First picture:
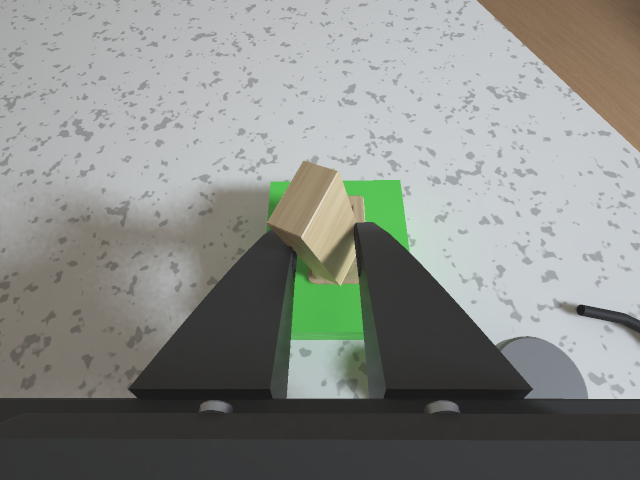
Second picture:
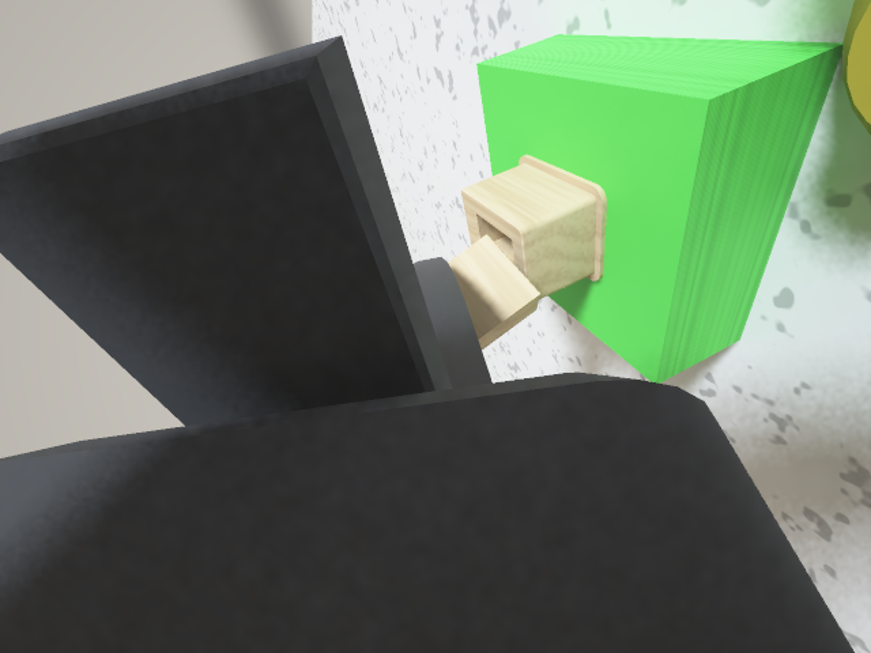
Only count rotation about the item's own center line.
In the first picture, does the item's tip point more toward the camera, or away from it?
Away
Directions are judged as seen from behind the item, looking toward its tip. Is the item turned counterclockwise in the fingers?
No
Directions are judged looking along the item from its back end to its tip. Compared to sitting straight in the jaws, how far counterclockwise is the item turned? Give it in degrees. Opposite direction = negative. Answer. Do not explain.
-28
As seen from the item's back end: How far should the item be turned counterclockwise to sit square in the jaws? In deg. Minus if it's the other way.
28
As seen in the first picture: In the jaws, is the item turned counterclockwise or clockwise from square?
Clockwise
